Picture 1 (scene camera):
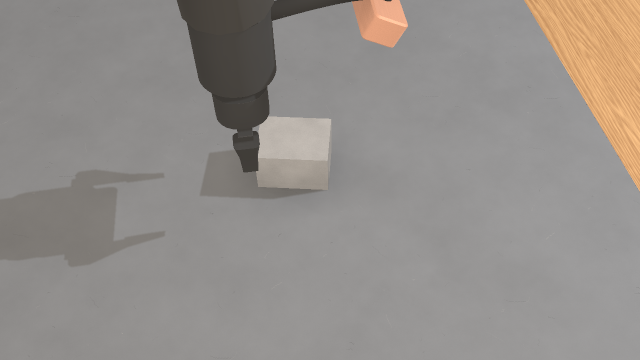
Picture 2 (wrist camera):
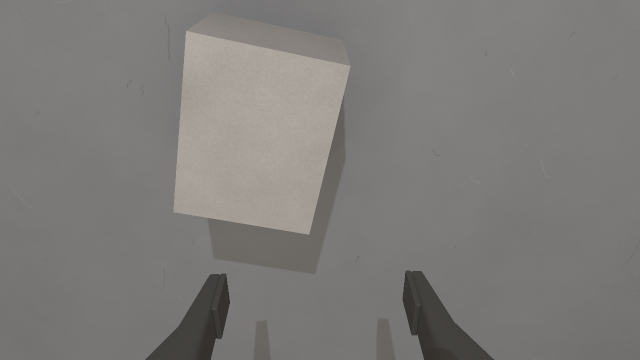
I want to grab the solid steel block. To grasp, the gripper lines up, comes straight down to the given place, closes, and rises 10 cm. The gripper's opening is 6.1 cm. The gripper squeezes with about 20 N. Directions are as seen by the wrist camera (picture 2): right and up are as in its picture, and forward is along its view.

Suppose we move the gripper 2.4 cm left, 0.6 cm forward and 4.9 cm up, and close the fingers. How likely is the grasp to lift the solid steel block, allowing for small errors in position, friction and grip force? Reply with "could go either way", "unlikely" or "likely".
could go either way

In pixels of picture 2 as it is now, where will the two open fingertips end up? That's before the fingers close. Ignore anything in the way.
(166, 148) and (335, 146)

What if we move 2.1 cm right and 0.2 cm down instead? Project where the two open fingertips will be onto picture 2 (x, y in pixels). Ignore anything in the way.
(289, 294) and (464, 291)

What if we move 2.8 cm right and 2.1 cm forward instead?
(309, 274) and (463, 272)
